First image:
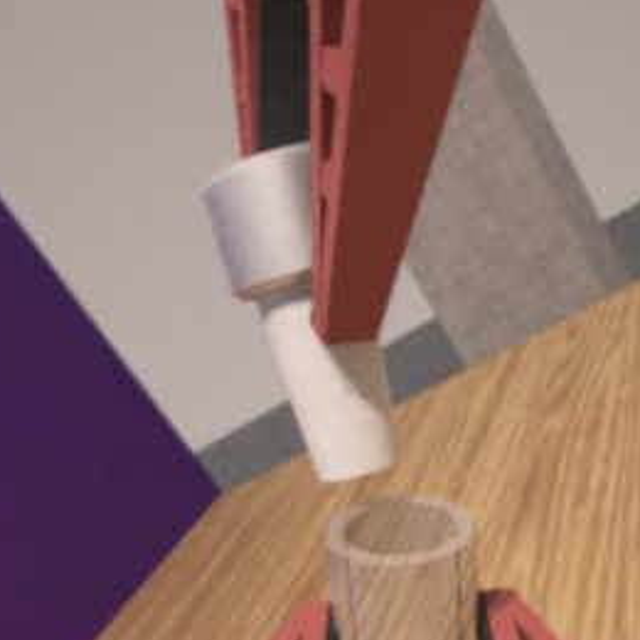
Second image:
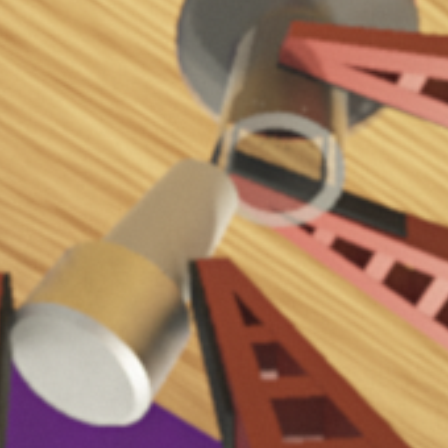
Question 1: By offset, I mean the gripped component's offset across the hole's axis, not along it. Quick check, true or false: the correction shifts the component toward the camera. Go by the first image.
True
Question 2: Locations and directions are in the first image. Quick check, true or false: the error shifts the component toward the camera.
False
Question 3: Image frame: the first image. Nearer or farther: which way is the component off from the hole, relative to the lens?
Farther
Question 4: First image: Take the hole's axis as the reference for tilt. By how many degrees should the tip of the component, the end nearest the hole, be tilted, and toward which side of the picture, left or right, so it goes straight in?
10° to the left
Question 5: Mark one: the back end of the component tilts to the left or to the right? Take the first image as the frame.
left
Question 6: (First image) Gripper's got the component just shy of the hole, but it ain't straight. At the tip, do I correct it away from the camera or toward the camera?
Away
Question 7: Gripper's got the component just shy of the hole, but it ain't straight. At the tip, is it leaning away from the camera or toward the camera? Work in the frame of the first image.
Toward
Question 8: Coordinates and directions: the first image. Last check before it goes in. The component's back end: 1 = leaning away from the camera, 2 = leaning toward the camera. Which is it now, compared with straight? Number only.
1
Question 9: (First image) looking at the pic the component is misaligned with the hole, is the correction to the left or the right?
to the right
